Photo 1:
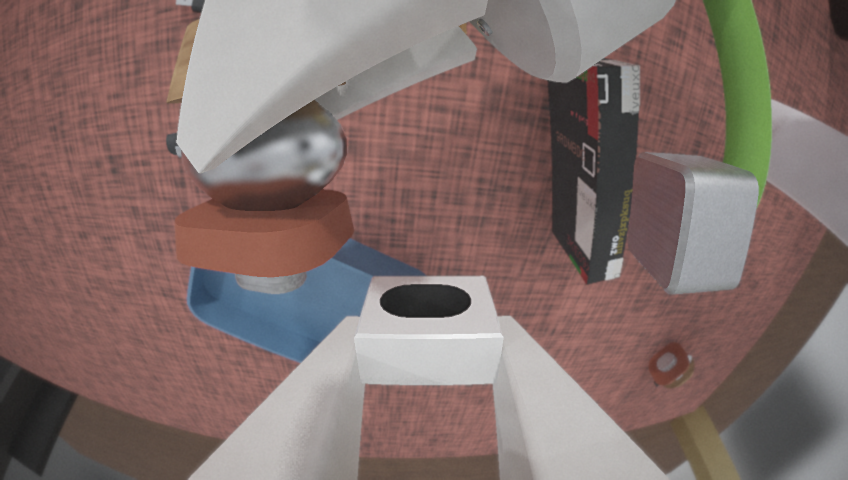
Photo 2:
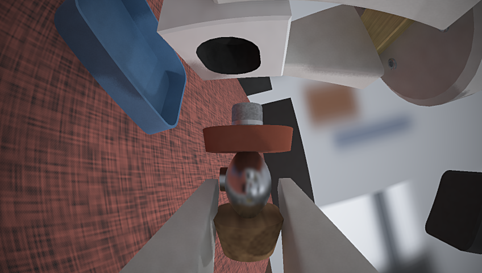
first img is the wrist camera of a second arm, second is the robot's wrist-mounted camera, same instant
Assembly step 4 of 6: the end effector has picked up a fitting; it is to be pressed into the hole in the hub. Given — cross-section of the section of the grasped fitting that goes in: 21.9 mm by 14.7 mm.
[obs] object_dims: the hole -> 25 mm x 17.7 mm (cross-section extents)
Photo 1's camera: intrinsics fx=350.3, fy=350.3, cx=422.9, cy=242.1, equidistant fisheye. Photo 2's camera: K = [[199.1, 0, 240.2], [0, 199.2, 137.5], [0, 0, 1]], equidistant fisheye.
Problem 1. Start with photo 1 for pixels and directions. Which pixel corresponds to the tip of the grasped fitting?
[271, 280]
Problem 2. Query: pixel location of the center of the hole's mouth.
[425, 299]
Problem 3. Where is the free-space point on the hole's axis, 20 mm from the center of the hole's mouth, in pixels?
[424, 230]
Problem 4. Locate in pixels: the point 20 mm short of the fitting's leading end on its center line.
[260, 212]
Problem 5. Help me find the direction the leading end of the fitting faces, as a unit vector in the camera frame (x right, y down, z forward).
[-0.02, 0.93, 0.38]
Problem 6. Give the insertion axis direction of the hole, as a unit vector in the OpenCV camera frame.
[0.01, 0.93, 0.37]
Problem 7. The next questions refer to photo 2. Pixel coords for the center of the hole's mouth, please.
[230, 59]
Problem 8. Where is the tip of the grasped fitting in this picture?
[246, 107]
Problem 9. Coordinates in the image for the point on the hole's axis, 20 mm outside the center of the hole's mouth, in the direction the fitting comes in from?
[230, 125]
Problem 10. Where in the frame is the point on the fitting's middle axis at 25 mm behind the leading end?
[247, 158]
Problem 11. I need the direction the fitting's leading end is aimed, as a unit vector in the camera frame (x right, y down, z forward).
[-0.01, -1.00, 0.10]
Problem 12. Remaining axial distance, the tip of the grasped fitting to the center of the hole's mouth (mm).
5.5 mm
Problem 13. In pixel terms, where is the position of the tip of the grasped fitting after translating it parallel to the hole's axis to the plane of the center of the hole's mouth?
[246, 97]
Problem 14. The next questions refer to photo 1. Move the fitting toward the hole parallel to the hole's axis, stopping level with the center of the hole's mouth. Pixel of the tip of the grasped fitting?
[274, 296]
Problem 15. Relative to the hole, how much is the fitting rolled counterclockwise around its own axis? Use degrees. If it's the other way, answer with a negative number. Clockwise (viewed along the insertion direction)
-8
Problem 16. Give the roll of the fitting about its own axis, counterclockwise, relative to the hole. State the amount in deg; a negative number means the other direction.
-8
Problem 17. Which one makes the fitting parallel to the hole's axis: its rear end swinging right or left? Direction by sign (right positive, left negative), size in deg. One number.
-2
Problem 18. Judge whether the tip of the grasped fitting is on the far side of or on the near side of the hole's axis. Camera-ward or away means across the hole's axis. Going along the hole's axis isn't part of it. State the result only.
far side
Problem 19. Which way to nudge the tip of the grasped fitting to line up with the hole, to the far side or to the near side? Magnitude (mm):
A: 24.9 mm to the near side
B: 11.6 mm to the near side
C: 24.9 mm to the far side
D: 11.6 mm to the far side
B
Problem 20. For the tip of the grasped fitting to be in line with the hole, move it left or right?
right
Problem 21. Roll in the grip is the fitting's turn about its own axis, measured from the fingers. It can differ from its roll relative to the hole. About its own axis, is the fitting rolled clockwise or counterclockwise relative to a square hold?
clockwise
